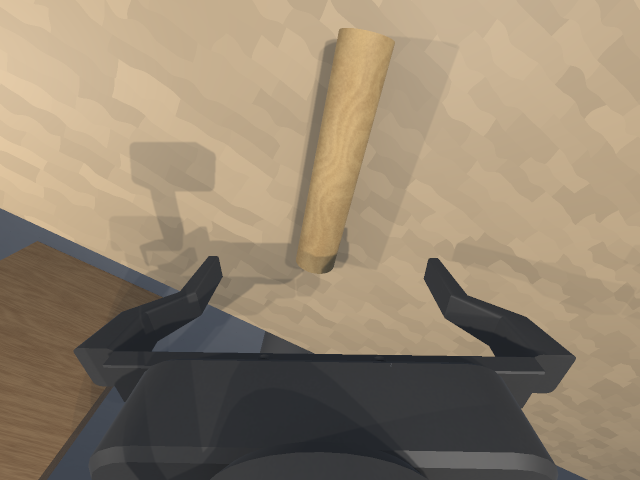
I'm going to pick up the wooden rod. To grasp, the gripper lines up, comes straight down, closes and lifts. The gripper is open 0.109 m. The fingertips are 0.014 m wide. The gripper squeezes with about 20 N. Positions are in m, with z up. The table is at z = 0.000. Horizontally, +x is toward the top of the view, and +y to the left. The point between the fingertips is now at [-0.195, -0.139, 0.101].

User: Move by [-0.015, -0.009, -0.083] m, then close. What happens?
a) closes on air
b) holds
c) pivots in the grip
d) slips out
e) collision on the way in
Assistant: b
